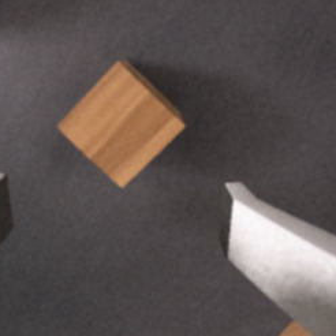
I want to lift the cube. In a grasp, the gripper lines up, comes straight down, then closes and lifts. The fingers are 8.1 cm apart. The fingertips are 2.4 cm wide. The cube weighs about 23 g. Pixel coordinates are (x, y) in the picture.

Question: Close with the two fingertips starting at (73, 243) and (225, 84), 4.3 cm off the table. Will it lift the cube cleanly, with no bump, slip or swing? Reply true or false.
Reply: false
